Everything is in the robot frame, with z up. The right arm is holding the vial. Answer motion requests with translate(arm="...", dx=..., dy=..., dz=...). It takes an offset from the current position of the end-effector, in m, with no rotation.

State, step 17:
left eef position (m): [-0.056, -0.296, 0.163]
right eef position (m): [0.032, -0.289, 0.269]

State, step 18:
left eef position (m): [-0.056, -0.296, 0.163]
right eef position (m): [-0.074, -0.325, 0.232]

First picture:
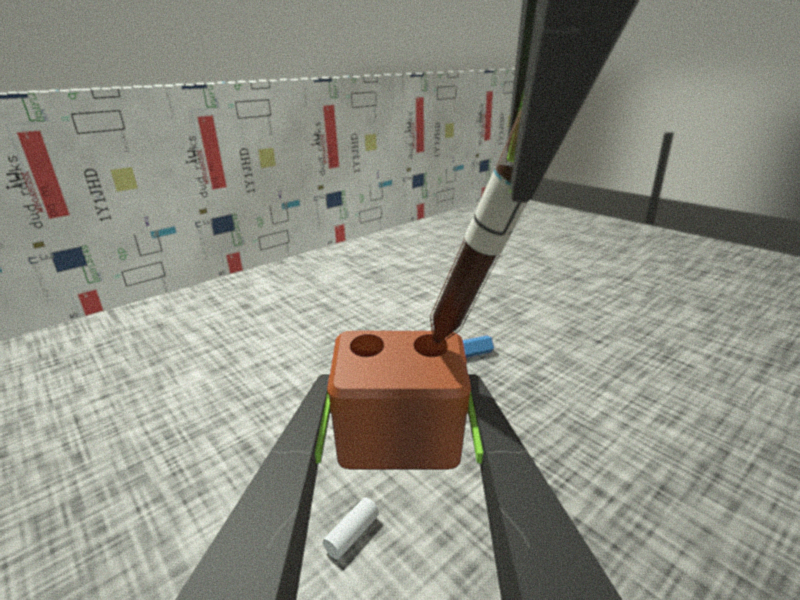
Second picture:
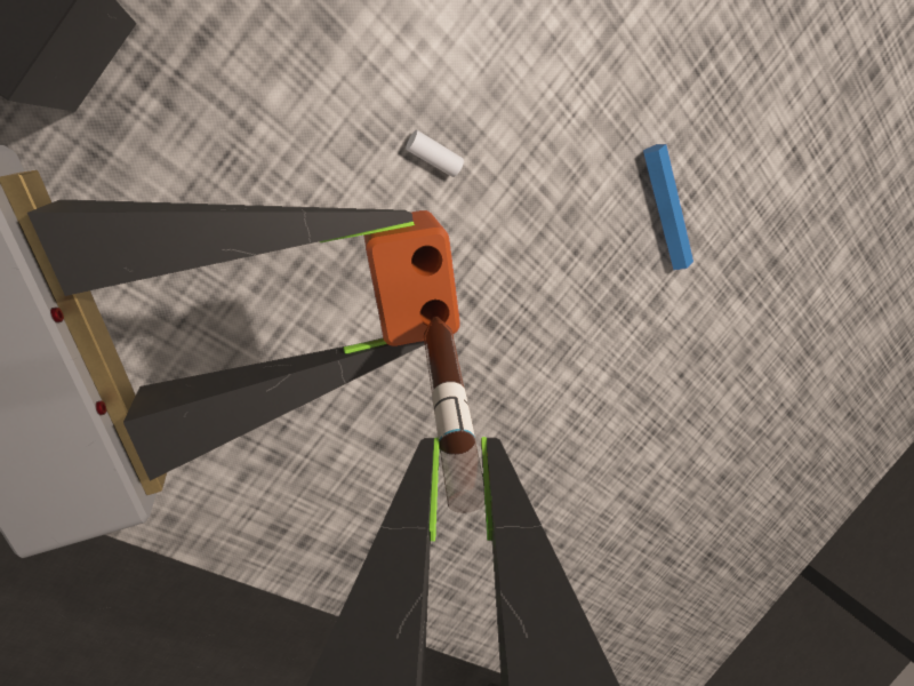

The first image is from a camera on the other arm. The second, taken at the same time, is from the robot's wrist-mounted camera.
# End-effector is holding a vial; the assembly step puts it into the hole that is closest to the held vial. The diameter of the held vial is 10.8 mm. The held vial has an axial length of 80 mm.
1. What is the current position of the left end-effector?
[-0.056, -0.296, 0.163]
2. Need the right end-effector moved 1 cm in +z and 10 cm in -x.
translate(arm="right", dx=-0.100, dy=0.000, dz=0.010)
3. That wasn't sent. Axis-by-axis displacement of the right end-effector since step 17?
[-0.106, -0.036, -0.037]
